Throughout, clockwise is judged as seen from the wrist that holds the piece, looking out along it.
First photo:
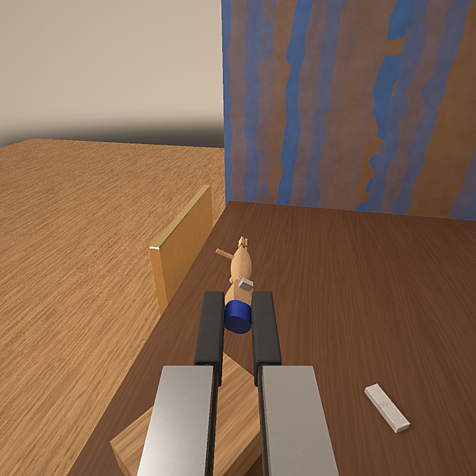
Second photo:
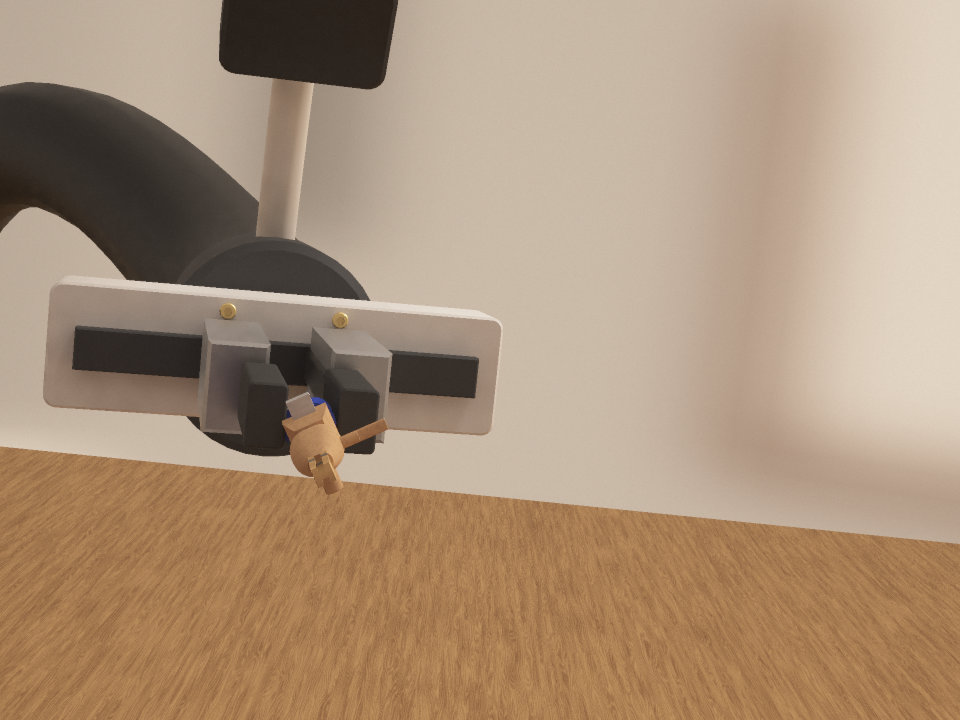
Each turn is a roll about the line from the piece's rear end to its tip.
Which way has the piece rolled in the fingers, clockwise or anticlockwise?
clockwise
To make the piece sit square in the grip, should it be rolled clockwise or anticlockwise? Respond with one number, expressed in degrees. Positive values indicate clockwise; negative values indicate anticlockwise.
-28
